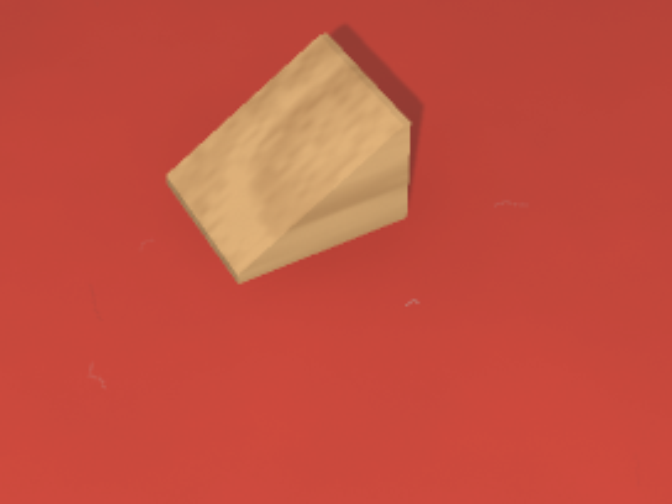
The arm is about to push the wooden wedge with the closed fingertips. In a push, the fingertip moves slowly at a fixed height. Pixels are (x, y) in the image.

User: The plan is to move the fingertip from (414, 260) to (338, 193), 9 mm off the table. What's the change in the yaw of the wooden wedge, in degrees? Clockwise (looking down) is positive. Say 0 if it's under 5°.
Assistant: 0
